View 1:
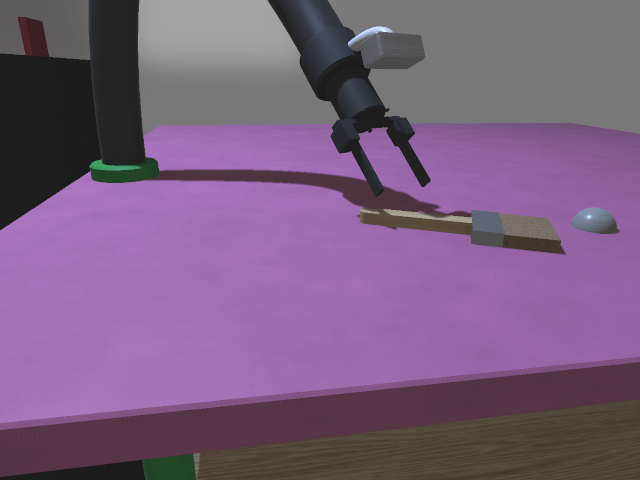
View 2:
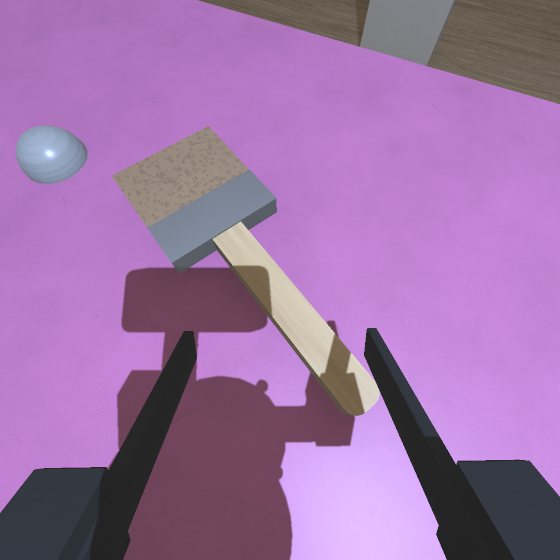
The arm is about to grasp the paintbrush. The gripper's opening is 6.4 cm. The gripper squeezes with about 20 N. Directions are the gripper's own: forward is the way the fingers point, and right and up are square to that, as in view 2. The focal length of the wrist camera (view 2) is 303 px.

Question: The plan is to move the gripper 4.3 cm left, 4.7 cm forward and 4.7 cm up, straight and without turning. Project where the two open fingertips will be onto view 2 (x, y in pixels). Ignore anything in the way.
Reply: (117, 203) and (255, 201)

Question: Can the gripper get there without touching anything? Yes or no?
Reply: Yes
